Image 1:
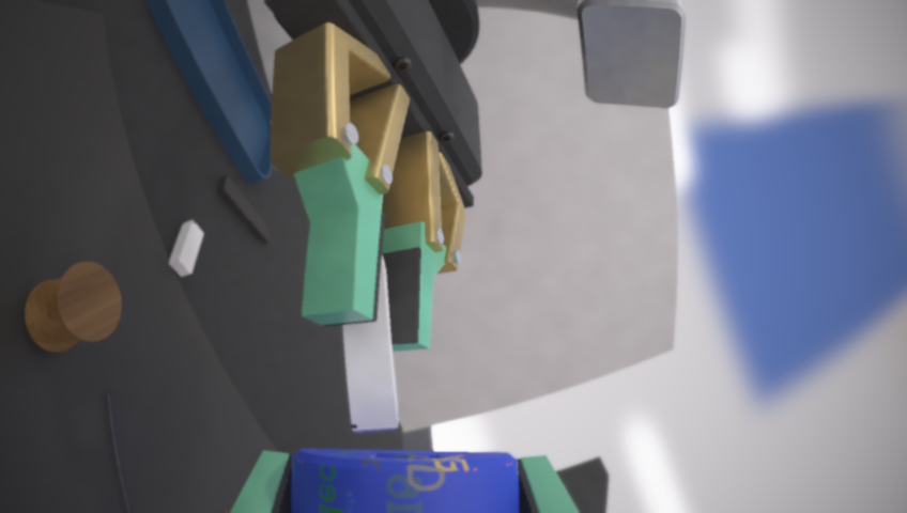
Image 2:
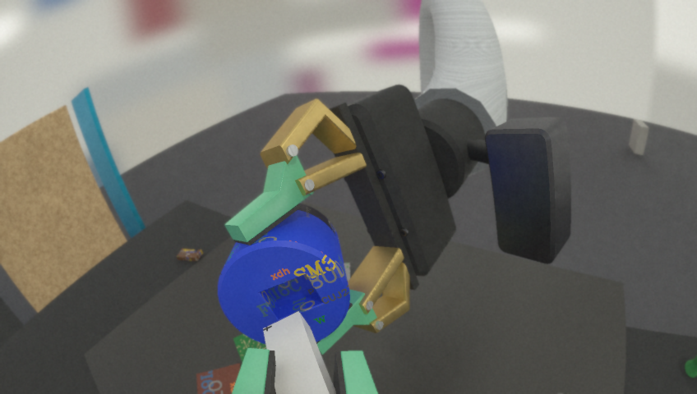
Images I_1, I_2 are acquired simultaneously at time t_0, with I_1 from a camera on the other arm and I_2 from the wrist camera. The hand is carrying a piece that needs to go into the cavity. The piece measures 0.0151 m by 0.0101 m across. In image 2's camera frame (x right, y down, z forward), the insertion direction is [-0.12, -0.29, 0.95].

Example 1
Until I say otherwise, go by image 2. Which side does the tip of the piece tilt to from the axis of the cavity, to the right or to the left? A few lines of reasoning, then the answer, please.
Tip at (286, 327)
30 mm back along its center line: (305, 389)
If it were straight, that would be at (282, 390)
The difference has a component of 22.5 px to the right
At about 3.34 px/mm, that's 22.5 / 3.34 = 6.7 mm
Its rear end leans asin(6.7 / 30) = 13° that way, so its tip points to the left
So: left

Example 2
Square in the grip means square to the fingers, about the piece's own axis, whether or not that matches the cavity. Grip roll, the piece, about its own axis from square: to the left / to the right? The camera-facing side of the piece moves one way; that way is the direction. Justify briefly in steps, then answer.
Across its tip, its midline runs from (270, 334) to (303, 319)
Square in the fingers, that would run from (268, 329) to (304, 325)
So it's rolled about 27° to the left
So: left

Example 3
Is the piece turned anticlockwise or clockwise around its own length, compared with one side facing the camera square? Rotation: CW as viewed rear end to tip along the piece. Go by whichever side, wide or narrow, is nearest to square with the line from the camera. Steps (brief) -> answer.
Across its tip, its midline runs from (270, 334) to (303, 319)
Square to the camera, that would run from (269, 331) to (304, 323)
So it's rolled about 17° anticlockwise
So: anticlockwise

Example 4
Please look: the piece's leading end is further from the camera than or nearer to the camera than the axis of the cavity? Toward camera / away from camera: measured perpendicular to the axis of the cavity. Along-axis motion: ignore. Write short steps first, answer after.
Image 2: tip at (286, 327), cavity at (291, 298)
Image 1: tip at (377, 425), cavity at (407, 455)
Let g be the gap along the axis, d the offset away from image 2's camera, and s the offset to the right in image 2
s ≈ -0.9 mm
In image 2 it looks 11.2 mm out along the axis: 0.59 g + 0.81 d + 0.01 s = 11.2
In image 1 it looks 7.2 mm out along the axis: 1.0 g + 0.03 d - 0.05 s = 7.2
Solving: g = 6.9 mm, d = 8.8 mm
So: further
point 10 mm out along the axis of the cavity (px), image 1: (407, 412)
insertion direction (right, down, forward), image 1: [0.02, 0.90, -0.43]
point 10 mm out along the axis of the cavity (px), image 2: (290, 315)
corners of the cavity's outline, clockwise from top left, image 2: (259, 293), (305, 274), (322, 303), (278, 320)
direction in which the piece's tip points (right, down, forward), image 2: [-0.34, -0.30, 0.89]
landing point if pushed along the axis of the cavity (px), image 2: (287, 316)
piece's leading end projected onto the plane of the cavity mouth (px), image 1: (377, 453)

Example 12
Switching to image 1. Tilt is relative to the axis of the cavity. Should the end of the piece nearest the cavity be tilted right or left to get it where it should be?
left
